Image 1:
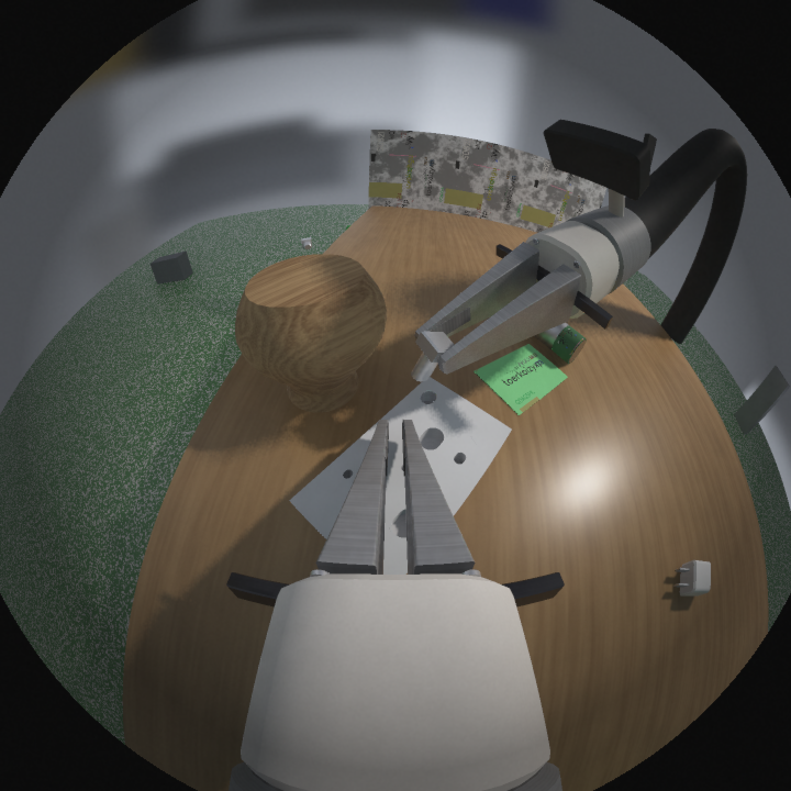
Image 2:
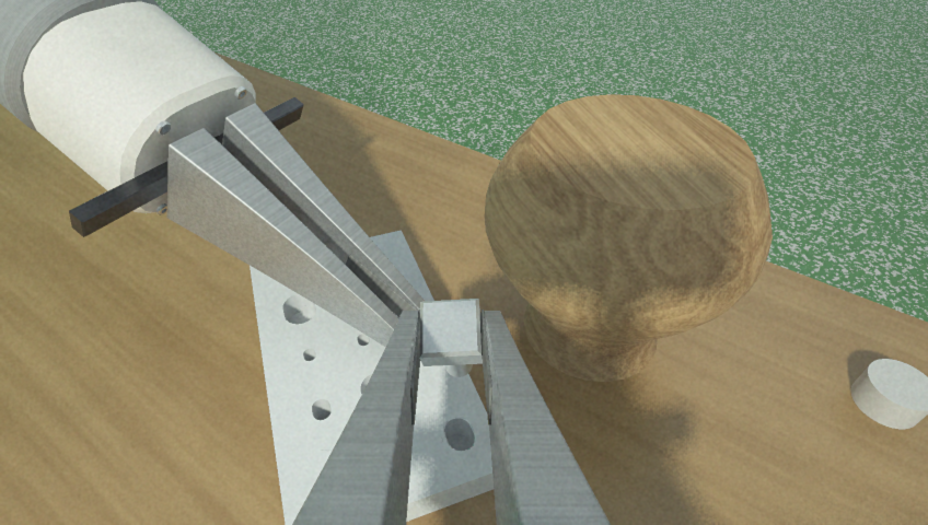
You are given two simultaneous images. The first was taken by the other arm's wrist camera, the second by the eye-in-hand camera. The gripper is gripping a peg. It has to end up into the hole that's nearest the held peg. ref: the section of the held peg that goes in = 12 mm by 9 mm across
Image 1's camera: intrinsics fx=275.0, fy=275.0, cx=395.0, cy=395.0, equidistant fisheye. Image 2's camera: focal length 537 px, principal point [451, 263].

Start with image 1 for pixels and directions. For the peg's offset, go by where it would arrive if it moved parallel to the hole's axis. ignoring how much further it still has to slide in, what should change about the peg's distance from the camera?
make it farther

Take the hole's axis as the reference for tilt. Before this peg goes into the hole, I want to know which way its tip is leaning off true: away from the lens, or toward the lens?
Toward the lens

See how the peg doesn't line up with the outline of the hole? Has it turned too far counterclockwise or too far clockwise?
clockwise

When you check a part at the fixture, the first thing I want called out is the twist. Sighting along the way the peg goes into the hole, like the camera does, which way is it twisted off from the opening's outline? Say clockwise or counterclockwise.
clockwise

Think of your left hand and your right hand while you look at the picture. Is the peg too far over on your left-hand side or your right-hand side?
It's too far over on the left-hand side.

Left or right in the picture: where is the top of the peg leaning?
Right

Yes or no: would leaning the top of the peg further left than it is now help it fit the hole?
yes
